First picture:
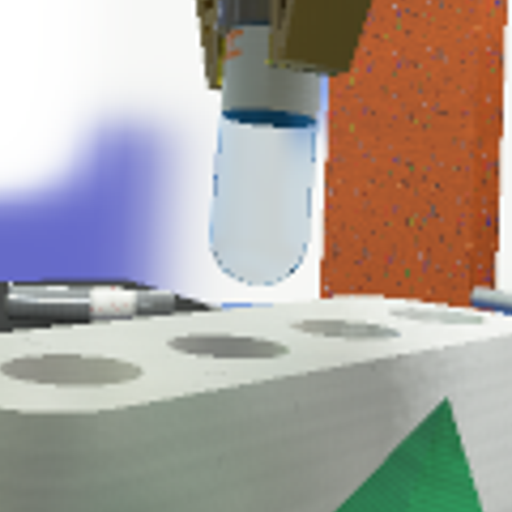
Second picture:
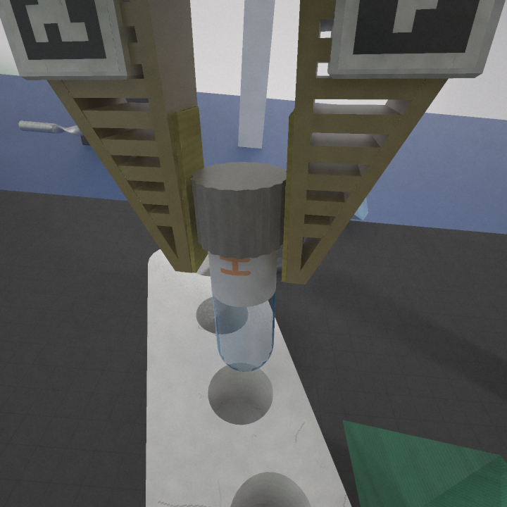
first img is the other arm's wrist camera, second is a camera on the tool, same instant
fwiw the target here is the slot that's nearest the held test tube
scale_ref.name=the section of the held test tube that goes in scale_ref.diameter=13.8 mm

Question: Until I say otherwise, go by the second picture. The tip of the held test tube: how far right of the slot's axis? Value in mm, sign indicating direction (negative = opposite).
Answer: +0.6

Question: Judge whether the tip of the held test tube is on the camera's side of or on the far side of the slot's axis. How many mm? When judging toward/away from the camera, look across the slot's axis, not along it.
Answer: 3.4 mm to the far side

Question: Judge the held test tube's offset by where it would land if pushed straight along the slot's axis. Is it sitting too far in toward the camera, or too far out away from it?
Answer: Too far out away from it

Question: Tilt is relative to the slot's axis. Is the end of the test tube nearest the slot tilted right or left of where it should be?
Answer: right

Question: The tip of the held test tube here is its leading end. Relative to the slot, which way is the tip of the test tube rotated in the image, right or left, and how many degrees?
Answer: Right, 5 degrees

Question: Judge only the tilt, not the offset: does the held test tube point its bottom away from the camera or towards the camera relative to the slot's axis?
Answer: Towards

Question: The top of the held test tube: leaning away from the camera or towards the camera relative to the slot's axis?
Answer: Away
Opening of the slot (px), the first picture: (227, 346)
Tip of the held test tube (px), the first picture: (254, 285)
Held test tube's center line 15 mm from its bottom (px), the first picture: (263, 177)
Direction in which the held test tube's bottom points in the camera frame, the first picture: [-0.10, 0.98, -0.16]
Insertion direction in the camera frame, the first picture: [-0.05, 1.00, -0.03]
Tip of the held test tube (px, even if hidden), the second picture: (246, 360)
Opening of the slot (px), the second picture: (240, 391)
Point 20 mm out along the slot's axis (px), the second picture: (245, 342)
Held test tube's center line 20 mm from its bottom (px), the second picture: (244, 298)
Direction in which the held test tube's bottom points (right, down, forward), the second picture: [0.01, 0.86, 0.51]
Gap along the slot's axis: 8.3 mm
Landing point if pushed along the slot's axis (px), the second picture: (244, 379)
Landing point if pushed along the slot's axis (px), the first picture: (251, 346)
